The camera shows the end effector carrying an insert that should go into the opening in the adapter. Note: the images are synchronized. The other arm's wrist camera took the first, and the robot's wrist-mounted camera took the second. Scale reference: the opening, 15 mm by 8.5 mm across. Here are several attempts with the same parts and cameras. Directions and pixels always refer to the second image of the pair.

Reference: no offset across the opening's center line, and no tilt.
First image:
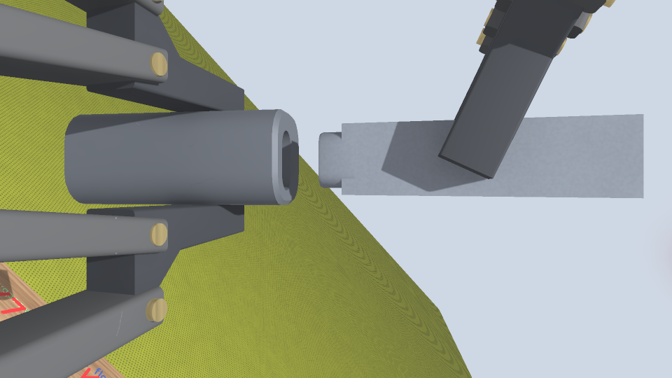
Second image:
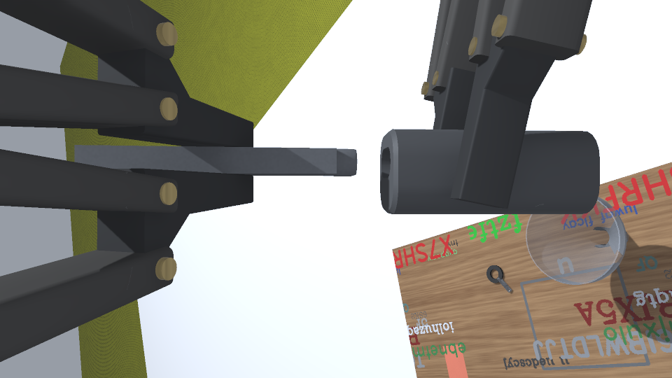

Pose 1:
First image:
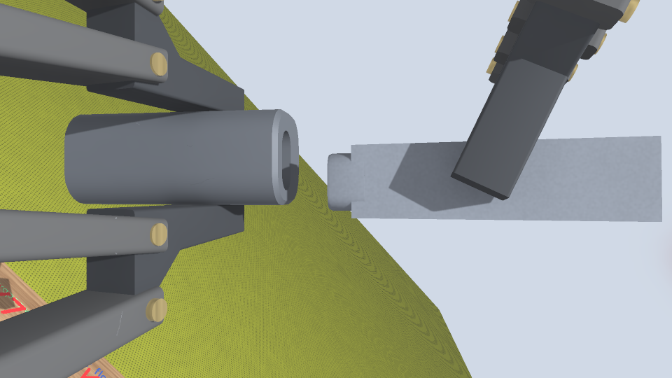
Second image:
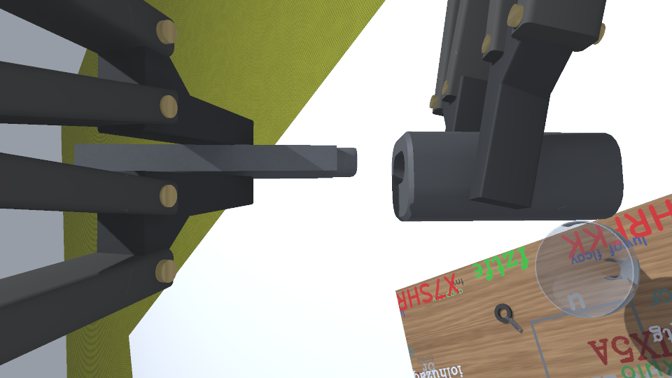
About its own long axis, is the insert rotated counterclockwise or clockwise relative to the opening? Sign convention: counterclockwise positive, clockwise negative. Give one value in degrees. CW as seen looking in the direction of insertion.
-1
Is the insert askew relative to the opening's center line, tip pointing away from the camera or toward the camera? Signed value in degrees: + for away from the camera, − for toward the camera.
0
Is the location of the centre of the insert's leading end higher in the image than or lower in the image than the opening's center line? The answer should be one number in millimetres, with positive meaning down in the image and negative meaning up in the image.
-1.6
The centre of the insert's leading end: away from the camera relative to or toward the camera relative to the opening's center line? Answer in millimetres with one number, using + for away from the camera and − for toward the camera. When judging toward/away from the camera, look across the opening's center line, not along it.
5.8
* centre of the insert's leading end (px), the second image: (354, 162)
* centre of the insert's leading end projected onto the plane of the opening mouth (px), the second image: (394, 162)
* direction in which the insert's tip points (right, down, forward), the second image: [1.00, -0.01, 0.08]

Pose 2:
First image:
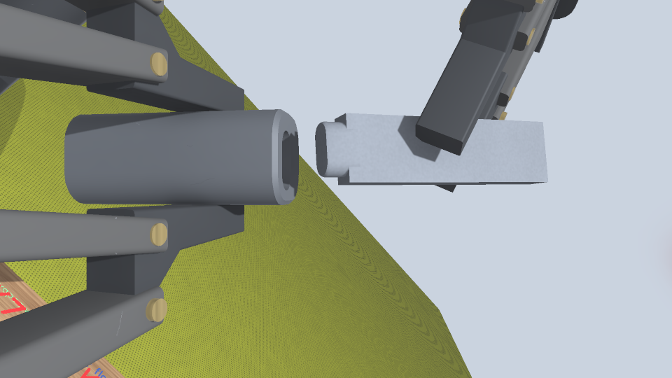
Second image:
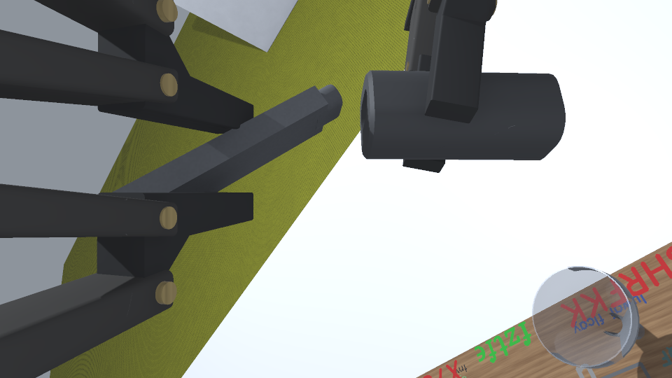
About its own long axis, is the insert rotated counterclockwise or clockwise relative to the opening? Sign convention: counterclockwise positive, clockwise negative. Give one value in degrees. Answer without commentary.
-5
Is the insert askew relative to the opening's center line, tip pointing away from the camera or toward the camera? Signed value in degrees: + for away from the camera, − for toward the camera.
21
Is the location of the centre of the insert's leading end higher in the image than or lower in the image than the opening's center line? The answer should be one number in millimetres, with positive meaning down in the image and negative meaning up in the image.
-2.5
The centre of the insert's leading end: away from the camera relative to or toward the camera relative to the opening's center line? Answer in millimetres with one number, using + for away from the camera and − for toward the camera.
-1.4
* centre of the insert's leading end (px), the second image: (334, 100)
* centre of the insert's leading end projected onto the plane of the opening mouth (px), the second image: (364, 101)
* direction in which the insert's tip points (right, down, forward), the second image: [0.81, -0.51, 0.29]

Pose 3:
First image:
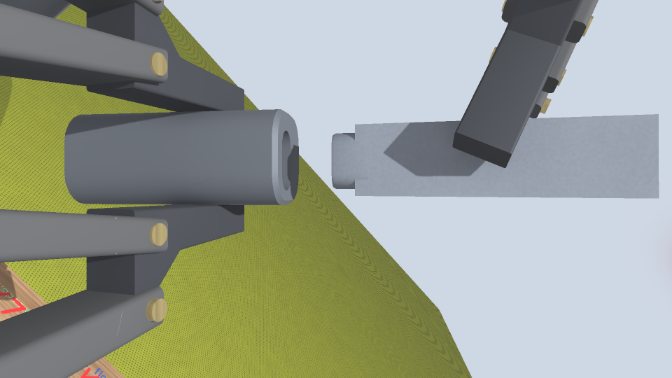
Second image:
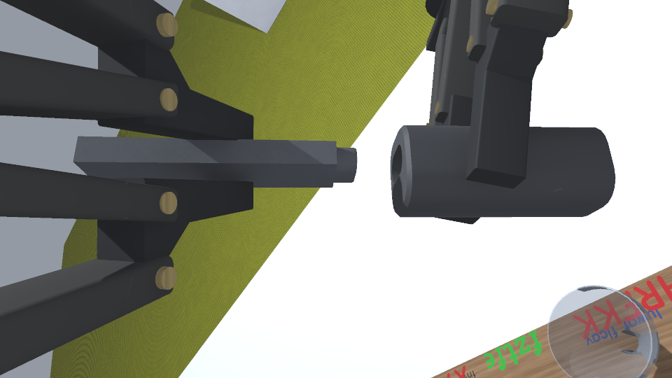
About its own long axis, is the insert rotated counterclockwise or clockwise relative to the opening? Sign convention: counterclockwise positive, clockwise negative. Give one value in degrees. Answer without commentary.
0
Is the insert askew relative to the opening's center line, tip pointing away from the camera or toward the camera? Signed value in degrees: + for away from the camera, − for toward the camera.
0
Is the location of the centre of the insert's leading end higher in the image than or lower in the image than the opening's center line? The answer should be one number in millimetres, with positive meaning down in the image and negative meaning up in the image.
0.4
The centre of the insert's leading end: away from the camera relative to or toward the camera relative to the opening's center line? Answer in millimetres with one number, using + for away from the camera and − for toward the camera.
0.1
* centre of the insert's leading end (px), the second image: (354, 165)
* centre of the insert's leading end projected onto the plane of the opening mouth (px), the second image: (396, 165)
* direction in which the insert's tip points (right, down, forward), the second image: [1.00, 0.00, 0.07]

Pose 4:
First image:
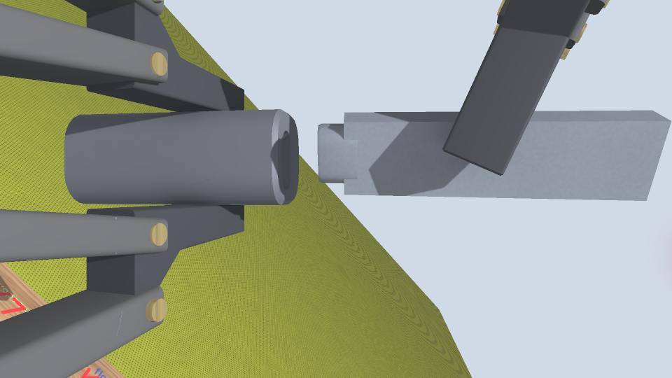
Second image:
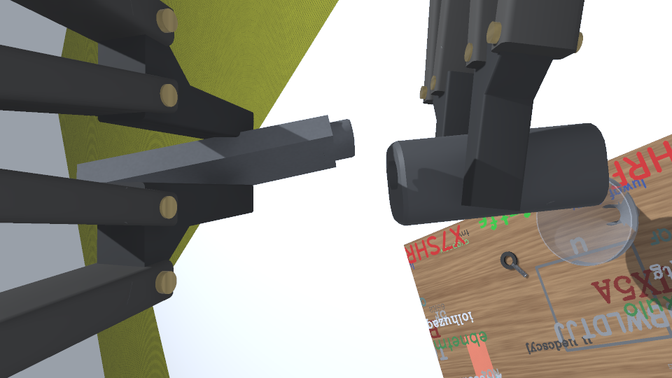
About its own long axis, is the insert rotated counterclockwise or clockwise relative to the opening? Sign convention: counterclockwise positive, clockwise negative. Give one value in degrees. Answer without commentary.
27
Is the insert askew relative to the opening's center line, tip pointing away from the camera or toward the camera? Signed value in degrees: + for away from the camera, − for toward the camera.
0
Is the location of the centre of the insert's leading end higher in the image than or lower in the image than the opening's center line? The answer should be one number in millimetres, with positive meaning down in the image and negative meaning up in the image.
-11.4
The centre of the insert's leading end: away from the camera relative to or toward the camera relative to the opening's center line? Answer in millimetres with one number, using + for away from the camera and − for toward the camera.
-0.1
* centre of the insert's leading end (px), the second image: (352, 138)
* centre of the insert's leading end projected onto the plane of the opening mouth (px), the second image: (389, 134)
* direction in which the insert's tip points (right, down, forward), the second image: [0.98, -0.21, 0.05]

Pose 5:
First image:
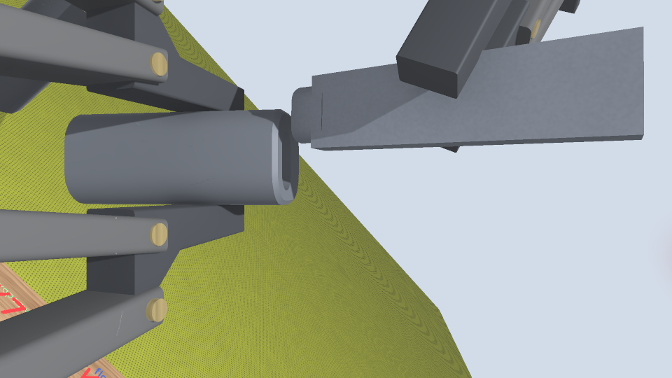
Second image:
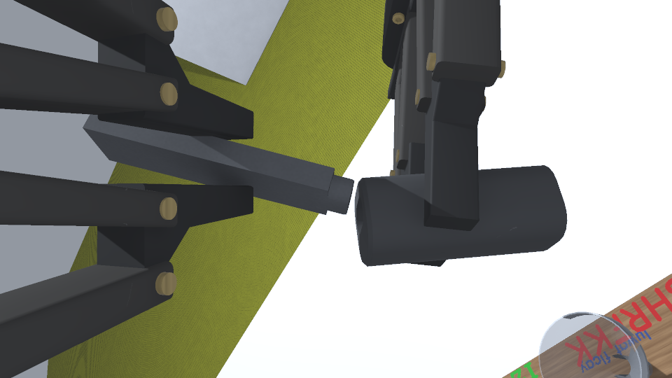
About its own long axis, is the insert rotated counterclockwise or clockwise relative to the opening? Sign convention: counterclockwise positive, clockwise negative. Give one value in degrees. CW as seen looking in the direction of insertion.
-2
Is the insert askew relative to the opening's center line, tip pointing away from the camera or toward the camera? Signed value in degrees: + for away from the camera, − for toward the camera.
-8
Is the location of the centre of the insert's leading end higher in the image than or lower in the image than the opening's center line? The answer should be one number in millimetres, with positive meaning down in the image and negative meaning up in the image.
-5.1
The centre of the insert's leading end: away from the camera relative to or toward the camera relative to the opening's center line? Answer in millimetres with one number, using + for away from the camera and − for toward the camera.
-9.7
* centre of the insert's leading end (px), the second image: (350, 197)
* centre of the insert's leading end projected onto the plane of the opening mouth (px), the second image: (363, 197)
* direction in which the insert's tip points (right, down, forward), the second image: [0.97, 0.25, -0.06]
